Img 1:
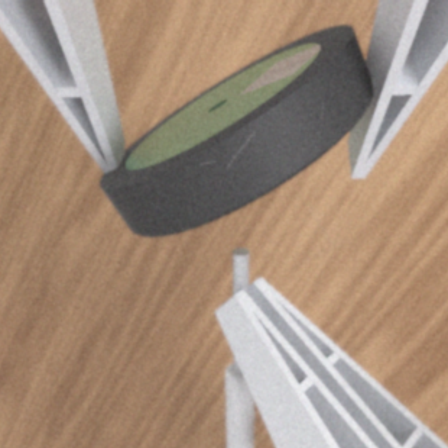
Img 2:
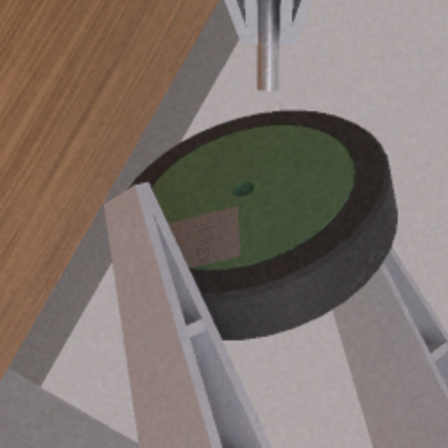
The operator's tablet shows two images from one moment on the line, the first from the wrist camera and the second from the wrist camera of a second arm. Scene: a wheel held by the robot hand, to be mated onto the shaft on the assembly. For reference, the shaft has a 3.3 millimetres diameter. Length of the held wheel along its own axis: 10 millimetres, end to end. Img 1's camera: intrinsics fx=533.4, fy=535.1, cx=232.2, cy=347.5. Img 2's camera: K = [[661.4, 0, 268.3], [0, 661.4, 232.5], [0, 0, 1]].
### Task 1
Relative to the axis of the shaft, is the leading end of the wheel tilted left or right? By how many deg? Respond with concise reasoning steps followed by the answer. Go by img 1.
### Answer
Leading end at (244, 157)
10 mm back along its center line: (216, 104)
If it were straight, that would be at (245, 96)
The difference has a component of 28.5 px left
At about 5.97 px/mm, that's 28.5 / 5.97 = 4.8 mm
Its tail end leans asin(4.8 / 10) = 29° that way, so its leading end points right
=> Right, 29°
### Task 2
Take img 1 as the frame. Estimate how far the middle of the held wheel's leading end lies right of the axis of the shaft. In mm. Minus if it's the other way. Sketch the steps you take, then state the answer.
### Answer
Leading end at (244, 157), shaft at (241, 251)
Gap along the axis ≈ 16.4 mm
Pushed straight on, it lands at (244, 240)
Its miss has a component of 3.0 px right
Scale that way ≈ 5.15 px/mm
Offset = 3.0 / 5.15 = 0.6 mm
=> 0.6
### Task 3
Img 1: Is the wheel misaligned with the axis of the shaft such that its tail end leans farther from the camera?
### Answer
Yes
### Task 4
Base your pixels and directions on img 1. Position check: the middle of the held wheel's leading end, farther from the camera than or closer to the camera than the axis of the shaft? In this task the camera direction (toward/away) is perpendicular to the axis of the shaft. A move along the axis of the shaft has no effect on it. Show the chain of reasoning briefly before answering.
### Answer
Img 1: leading end at (244, 157), shaft at (241, 251)
Img 2: leading end at (243, 189), shaft at (267, 89)
Let g be the gap along the axis, d the offset away from img 1's camera, and s the offset to the right in img 1
s ≈ 0.6 mm
In img 1 it looks 16.5 mm out along the axis: 0.88 g + 0.48 d = 16.5
In img 2 it looks -3.8 mm across the axis (right is positive): -0.78 d - 0.63 s = -3.8
Solving: g = 16.4 mm, d = 4.4 mm
=> Farther
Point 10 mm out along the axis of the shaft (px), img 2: (267, 153)
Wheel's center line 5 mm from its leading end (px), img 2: (252, 211)
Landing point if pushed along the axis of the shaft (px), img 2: (243, 88)
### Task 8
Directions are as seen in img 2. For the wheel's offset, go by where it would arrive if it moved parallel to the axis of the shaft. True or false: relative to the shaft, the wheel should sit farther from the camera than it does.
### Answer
False
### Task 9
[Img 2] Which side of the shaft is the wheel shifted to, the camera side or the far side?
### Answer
The far side, 2.4 mm.
